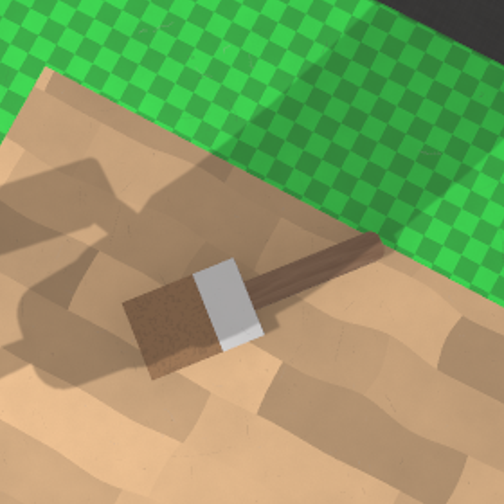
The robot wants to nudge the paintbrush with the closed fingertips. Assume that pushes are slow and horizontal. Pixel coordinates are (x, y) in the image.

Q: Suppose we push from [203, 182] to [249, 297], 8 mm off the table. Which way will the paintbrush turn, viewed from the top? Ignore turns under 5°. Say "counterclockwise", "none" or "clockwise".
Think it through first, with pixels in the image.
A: In the image, it goes mostly down.
The center of mass is at [237, 301].
The push's line passes right of the center of mass.
Pushing down, right of the center of mass, turns it clockwise.
Answer: clockwise
